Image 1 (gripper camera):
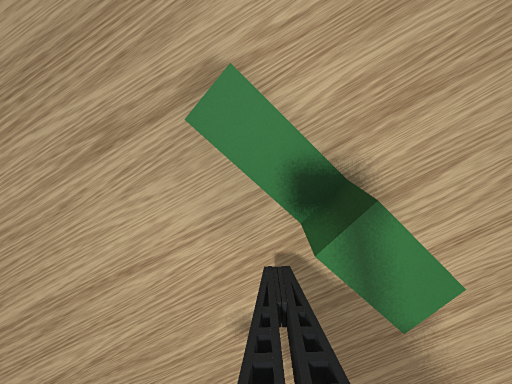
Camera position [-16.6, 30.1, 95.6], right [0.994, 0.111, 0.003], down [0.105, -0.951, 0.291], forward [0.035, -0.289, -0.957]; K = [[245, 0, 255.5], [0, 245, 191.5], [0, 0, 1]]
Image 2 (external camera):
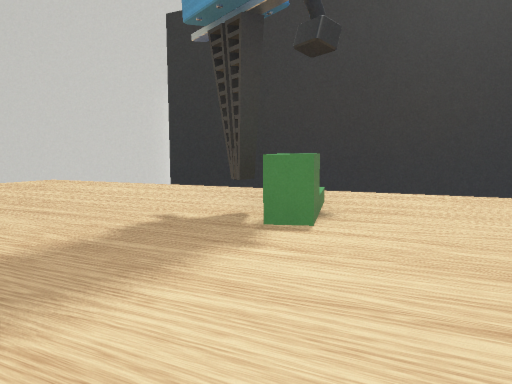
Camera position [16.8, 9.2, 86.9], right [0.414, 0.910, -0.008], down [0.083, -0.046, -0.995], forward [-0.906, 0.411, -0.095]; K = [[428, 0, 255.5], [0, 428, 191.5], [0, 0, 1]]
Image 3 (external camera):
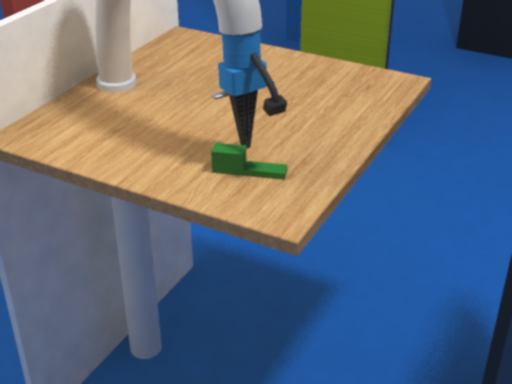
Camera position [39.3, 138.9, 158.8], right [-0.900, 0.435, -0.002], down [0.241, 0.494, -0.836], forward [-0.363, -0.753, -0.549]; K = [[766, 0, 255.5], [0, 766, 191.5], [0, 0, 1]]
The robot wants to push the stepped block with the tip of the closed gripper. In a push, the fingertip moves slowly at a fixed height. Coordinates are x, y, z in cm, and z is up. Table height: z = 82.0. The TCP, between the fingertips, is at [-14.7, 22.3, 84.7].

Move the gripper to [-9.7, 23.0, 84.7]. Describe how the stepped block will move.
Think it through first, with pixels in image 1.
The push goes from [276, 277] to [373, 274].
In image 1, it goes mostly right.
The center of mass is at [339, 218]. Projected to the push's height, it's at [345, 225].
The push's line passes below the center of mass.
Pushing right, below the center of mass, turns it counterclockwise.
Answer: It slides, and turns counterclockwise by about 15° (seen from above).

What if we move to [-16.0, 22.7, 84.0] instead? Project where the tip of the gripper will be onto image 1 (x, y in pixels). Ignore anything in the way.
[252, 261]

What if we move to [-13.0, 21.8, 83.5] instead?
[301, 273]

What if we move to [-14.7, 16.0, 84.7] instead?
[262, 367]

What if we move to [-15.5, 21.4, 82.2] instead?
[258, 263]

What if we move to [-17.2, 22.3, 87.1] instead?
[222, 306]

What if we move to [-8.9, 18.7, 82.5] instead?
[353, 312]
